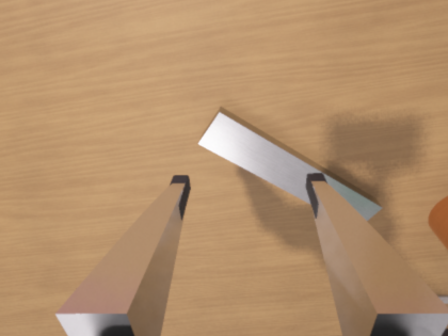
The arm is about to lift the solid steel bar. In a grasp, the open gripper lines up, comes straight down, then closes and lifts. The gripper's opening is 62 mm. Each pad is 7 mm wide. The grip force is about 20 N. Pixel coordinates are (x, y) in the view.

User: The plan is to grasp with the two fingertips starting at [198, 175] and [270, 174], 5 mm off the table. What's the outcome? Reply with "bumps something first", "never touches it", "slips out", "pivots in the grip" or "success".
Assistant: bumps something first
